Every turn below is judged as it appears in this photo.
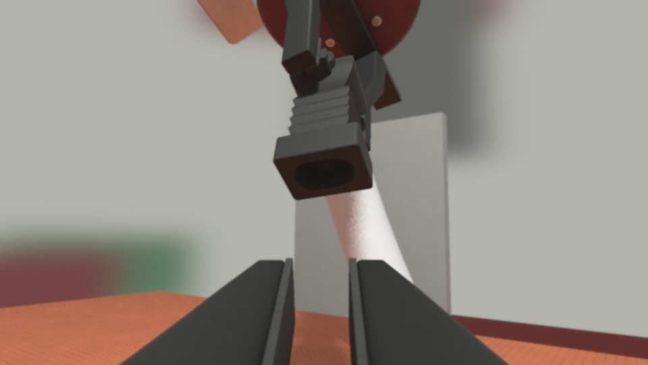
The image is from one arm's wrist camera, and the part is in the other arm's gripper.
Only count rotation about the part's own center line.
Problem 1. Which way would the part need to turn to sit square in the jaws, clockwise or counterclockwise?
Counterclockwise
